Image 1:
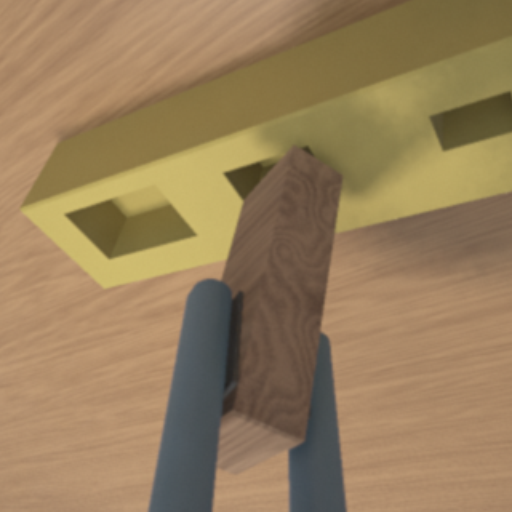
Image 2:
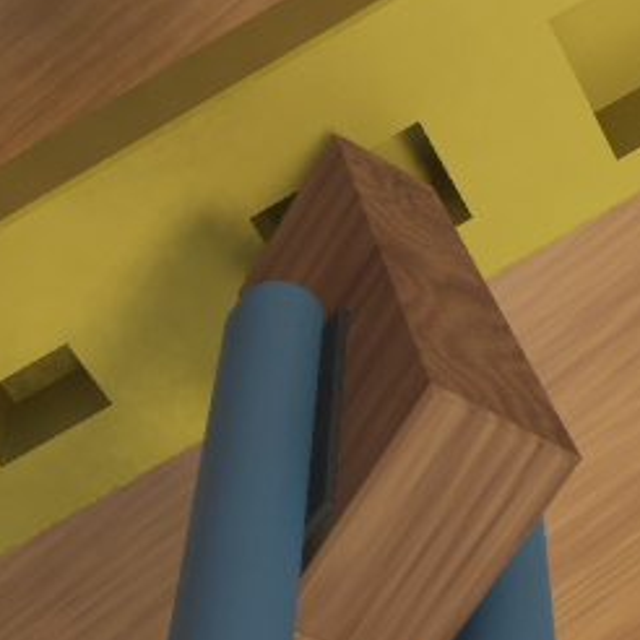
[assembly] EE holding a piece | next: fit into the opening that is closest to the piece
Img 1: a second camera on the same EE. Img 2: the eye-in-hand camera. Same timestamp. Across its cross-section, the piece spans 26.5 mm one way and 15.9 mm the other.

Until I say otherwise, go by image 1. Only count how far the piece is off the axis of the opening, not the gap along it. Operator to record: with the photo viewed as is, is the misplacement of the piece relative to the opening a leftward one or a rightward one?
Rightward
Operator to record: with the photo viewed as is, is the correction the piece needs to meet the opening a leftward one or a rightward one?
Leftward
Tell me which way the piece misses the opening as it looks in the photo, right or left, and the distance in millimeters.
Right, 4 millimeters
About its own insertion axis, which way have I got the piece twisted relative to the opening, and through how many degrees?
Counterclockwise, through 29 degrees.
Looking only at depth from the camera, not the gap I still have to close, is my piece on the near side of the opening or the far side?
It's on the near side.
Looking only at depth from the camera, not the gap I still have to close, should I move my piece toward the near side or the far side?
Toward the far side.
